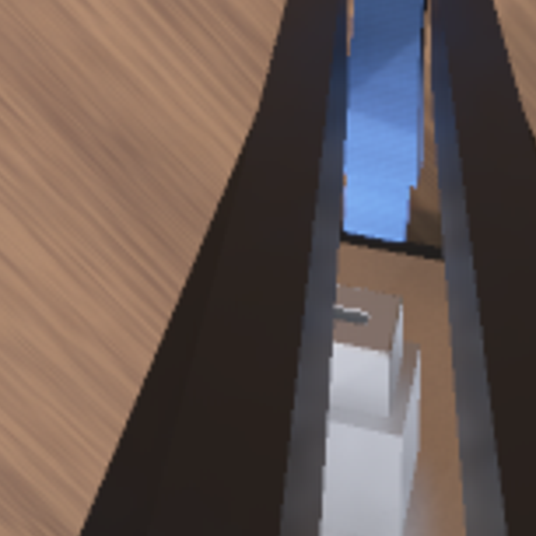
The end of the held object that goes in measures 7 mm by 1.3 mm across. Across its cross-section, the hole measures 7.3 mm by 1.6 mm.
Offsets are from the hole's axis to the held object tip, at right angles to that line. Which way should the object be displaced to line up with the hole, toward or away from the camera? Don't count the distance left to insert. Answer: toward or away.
away

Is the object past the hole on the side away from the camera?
No

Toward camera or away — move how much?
4.3 mm away from the camera.

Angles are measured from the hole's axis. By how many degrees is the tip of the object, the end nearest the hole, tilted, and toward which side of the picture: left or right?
3.2° to the left

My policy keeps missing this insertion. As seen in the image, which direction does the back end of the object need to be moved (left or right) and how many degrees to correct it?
Left, 3.2 degrees

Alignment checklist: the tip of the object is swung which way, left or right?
left

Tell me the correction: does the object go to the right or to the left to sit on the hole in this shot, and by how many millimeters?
To the left, 4.3 millimeters

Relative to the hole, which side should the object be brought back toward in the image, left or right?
Left

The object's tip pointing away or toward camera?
toward

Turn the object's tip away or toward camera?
away
